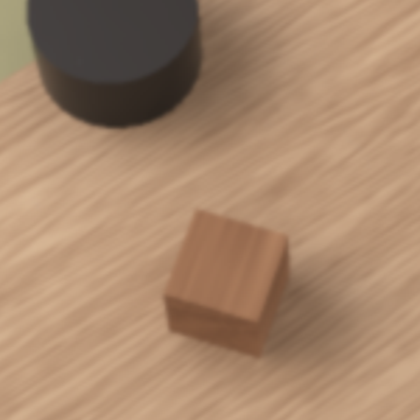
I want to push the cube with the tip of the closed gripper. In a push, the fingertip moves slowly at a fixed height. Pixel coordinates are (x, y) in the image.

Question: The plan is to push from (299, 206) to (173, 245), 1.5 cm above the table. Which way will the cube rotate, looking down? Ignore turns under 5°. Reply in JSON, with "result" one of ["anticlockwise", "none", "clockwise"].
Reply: {"result": "anticlockwise"}
